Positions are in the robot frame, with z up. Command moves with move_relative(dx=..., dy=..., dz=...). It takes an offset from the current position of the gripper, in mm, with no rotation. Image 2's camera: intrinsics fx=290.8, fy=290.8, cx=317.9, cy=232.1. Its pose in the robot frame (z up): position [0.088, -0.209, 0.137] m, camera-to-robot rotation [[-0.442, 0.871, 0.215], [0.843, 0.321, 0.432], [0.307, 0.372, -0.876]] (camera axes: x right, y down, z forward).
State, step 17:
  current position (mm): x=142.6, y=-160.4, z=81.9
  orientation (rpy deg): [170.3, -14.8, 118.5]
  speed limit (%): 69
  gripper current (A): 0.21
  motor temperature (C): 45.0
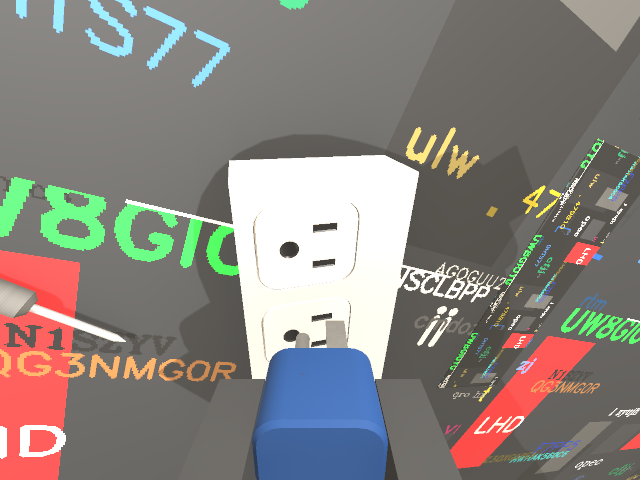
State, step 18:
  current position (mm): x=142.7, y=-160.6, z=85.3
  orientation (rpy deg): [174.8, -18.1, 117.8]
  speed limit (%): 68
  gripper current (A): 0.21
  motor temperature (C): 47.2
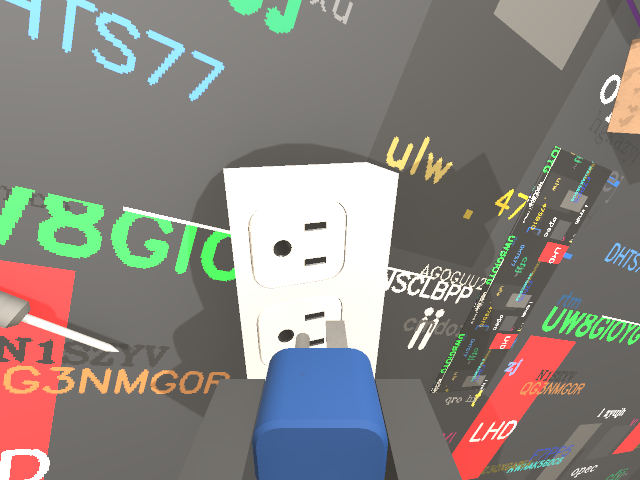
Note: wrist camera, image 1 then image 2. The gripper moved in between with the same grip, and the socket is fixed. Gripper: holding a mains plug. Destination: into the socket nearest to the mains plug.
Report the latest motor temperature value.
47.2 C
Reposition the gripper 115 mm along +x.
move_relative(dx=115.0, dy=0.0, dz=0.0)
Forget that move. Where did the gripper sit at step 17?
x=142.6, y=-160.4, z=81.9
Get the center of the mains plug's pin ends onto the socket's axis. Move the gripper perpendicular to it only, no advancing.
move_relative(dx=5.2, dy=-2.3, dz=0.0)
